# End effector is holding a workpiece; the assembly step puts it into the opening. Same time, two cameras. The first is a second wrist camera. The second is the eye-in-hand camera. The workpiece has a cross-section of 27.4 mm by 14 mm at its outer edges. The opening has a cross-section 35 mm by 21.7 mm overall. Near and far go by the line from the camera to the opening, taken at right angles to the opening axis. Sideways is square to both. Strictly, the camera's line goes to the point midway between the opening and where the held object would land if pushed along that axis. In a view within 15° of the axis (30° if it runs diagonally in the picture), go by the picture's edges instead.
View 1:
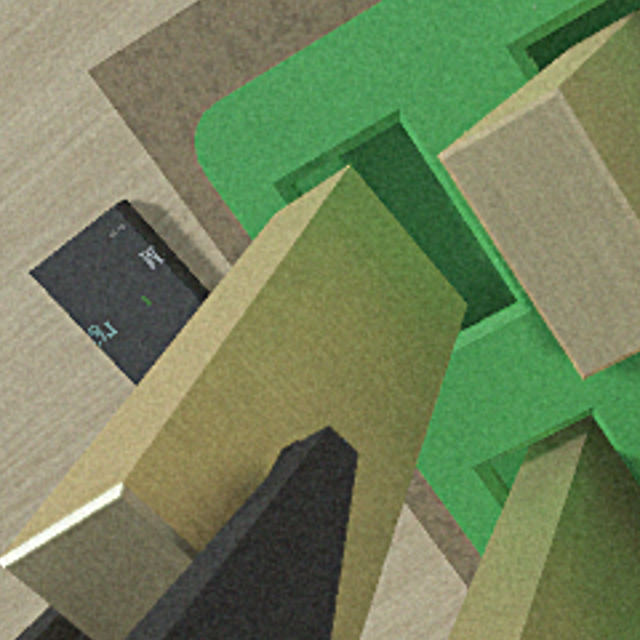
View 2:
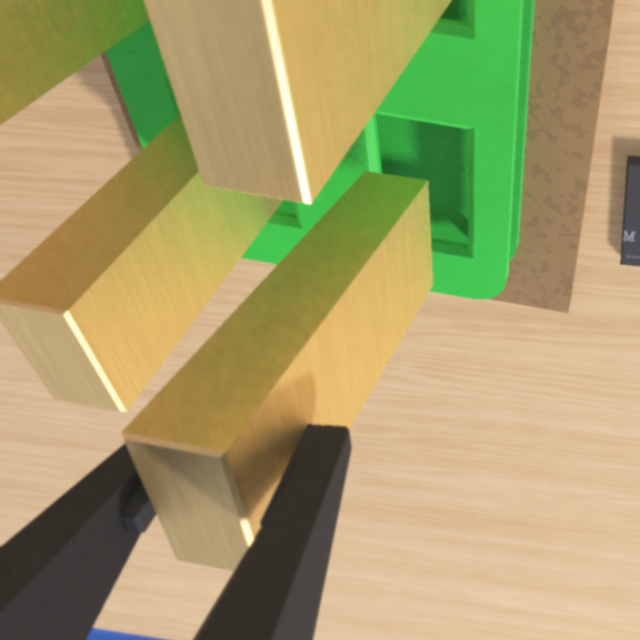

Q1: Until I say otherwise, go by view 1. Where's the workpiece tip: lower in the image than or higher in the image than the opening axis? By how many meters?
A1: Higher, 0.0024 m

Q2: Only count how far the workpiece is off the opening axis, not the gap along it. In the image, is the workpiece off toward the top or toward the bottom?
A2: Top
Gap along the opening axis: 0.0127 m
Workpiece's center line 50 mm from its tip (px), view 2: (295, 376)
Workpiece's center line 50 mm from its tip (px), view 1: (273, 447)

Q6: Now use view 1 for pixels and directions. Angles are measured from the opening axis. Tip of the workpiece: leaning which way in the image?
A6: Left

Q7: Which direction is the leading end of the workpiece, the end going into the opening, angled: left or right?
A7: left
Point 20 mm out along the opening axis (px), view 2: (394, 242)
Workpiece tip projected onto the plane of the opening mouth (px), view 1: (401, 233)
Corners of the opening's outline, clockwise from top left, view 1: (286, 187), (396, 123), (517, 306), (410, 363)

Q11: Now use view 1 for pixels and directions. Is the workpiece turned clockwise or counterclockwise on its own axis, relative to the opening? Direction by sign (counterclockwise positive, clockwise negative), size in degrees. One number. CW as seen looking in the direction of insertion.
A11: 3

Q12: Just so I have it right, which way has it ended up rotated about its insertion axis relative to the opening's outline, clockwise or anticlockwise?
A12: Anticlockwise
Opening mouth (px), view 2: (422, 189)
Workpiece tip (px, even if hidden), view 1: (374, 258)

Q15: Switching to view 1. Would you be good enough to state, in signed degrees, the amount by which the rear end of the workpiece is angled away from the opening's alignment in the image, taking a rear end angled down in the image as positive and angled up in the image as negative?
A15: +6°
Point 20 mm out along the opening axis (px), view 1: (360, 290)
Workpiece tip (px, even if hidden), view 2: (401, 229)
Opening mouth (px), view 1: (403, 247)
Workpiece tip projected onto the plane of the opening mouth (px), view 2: (418, 196)
